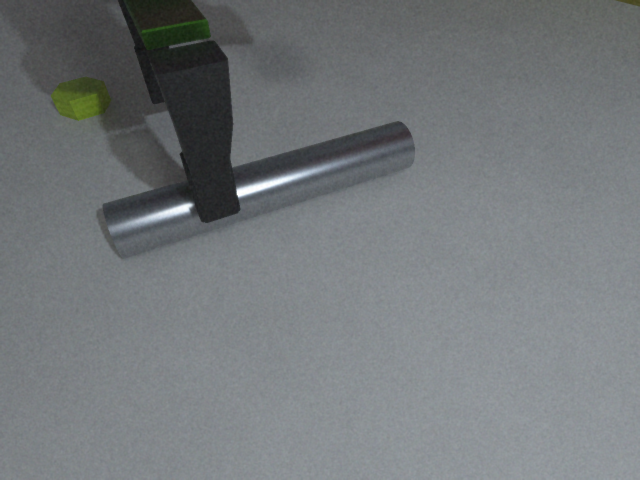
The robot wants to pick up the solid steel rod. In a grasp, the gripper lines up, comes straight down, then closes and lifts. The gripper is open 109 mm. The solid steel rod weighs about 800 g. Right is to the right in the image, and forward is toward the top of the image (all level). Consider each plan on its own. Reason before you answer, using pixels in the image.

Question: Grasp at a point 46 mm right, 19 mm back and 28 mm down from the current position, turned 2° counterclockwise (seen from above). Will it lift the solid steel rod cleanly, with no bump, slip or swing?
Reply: Open fingertips: (241, 154) and (317, 269)
Their height above the table: -3 mm
Way in: a finger hits the table at (341, 273).
Answer: No.

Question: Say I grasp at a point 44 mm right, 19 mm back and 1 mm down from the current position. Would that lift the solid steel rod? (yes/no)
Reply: Open fingertips: (232, 117) and (307, 233)
Their height above the table: 24 mm
Way in: clear.
The fingers overlap it by 4 mm from their tips.
They meet a corner or a slope.
That's too steep for friction to hold.
Answer: no
